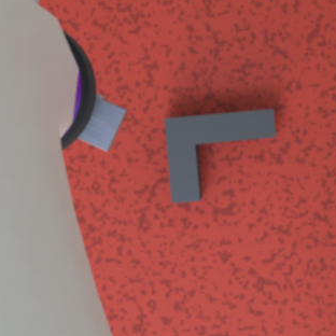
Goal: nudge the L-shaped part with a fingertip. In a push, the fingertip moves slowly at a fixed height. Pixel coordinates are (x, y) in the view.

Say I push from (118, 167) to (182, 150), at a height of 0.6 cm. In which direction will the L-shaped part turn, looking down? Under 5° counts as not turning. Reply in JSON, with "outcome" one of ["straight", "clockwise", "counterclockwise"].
{"outcome": "straight"}
